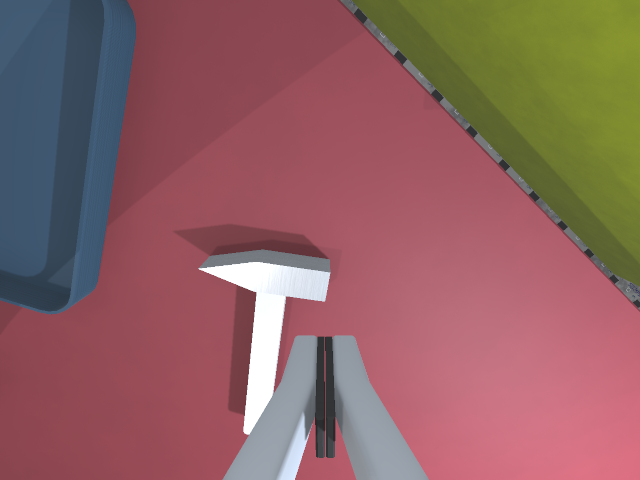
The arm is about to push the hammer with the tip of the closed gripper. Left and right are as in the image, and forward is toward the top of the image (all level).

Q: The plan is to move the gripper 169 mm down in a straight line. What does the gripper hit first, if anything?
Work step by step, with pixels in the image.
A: Path of the gripper's tip: (324, 352) to (324, 214)
Height above the table: 185 mm to 16 mm
Nothing is in the way.
Answer: Nothing
